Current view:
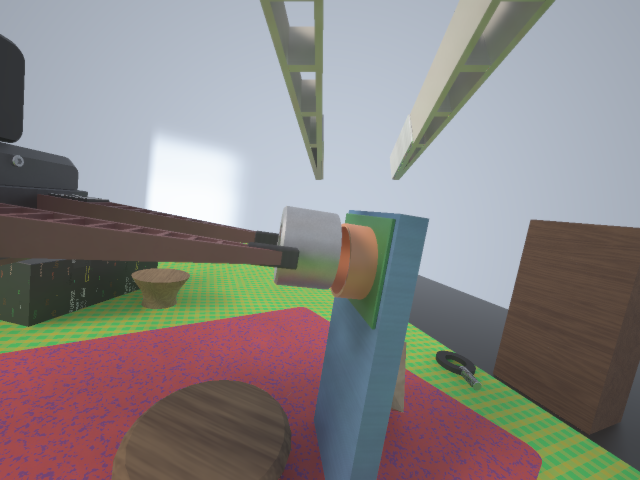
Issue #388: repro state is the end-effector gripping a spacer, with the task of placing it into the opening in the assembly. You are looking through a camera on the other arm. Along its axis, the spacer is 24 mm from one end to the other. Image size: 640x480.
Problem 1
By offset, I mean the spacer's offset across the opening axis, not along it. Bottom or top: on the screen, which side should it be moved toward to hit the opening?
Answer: bottom

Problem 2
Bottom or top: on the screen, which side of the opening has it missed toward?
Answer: top

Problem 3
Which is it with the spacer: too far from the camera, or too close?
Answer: Too close to the camera, 15 mm.

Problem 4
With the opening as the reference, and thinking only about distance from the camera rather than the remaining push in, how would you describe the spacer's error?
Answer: Closer to the camera than the target
